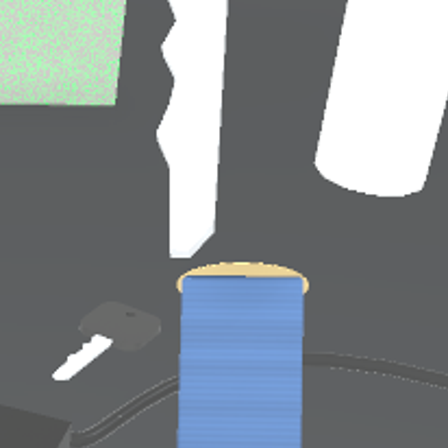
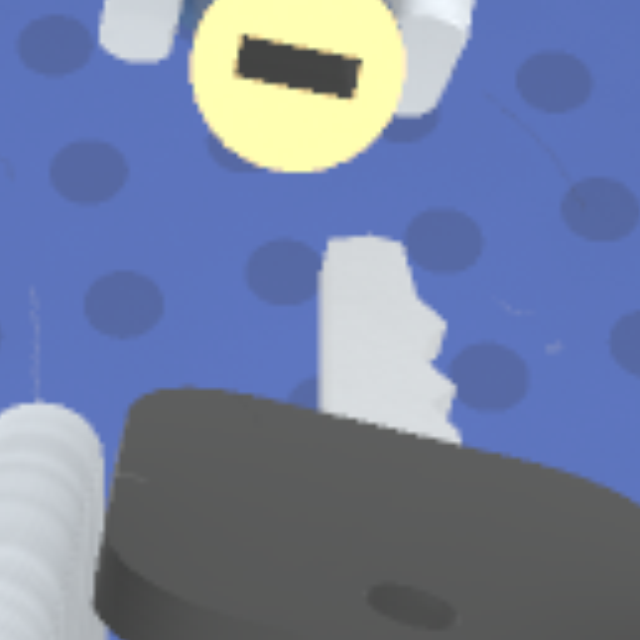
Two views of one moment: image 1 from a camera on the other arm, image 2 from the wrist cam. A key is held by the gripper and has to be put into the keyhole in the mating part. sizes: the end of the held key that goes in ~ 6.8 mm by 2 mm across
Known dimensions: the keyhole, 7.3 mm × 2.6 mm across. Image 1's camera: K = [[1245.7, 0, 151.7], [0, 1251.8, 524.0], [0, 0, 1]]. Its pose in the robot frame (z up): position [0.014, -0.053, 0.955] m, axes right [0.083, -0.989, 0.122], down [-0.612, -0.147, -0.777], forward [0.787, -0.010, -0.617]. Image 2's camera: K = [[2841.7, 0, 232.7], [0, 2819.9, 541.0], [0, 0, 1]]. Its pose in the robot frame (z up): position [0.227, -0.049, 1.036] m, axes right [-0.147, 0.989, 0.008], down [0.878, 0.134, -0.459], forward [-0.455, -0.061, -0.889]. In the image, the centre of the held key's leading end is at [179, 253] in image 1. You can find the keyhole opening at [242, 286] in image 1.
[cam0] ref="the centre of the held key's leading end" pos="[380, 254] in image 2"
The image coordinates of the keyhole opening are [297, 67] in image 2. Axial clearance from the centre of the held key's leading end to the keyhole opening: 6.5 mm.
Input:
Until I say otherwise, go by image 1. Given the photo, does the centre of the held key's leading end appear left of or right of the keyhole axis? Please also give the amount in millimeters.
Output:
Left, 6.4 mm

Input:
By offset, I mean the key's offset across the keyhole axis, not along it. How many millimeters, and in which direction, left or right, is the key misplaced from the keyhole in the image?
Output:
6.4 mm, left
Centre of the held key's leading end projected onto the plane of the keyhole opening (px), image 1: [178, 314]
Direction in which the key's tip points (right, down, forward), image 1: [-0.07, 0.98, -0.21]
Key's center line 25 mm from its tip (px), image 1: [193, 39]
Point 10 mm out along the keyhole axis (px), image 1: [244, 188]

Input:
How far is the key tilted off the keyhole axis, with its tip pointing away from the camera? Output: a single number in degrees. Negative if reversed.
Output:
-4

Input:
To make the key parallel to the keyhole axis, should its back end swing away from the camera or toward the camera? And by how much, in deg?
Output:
Toward, 4°
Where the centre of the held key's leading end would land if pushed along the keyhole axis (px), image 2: [374, 229]

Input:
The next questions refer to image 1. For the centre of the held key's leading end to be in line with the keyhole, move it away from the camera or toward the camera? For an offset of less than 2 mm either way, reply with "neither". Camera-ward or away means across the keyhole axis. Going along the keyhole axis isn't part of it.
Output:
Toward
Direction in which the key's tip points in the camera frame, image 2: [0.03, -0.39, 0.92]
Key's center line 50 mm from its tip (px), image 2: [400, 598]
